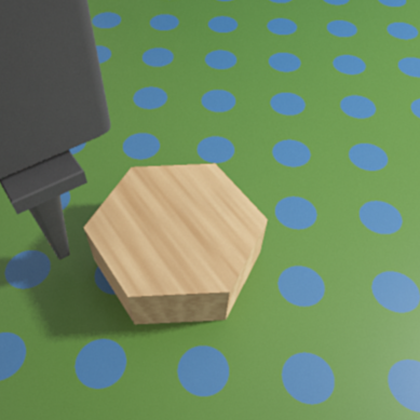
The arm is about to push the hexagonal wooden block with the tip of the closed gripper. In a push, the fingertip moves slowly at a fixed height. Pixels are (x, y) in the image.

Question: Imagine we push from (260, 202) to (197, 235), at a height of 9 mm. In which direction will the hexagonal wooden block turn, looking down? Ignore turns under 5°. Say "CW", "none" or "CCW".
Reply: none

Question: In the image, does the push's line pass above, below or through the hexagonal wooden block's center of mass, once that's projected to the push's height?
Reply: Through it

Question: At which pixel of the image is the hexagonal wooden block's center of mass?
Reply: (176, 240)

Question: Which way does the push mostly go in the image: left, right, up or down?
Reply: left
